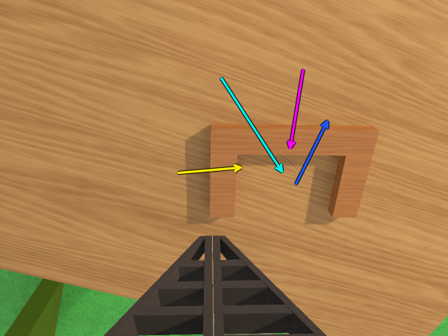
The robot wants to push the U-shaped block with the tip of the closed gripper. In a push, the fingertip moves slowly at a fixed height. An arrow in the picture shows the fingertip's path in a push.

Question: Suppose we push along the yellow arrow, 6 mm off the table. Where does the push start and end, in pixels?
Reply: From (178, 172) to (240, 167)

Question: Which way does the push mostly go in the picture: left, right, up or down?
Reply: right

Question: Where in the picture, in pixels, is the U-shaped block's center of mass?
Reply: (288, 162)

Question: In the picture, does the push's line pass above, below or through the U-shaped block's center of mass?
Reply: Through it

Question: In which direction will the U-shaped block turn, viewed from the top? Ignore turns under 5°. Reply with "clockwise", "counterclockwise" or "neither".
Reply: neither
